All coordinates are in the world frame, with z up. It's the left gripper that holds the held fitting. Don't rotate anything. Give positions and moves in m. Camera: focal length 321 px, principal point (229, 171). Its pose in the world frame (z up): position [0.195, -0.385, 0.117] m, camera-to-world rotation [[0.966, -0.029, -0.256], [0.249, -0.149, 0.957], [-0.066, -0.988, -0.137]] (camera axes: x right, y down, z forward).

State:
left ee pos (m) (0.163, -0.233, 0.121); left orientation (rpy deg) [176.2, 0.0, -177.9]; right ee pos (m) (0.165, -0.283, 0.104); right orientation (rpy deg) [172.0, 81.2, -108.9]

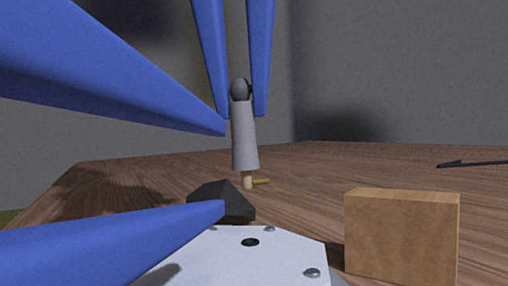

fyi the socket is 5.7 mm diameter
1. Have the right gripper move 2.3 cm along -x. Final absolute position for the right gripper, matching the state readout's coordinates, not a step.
(0.142, -0.283, 0.104)
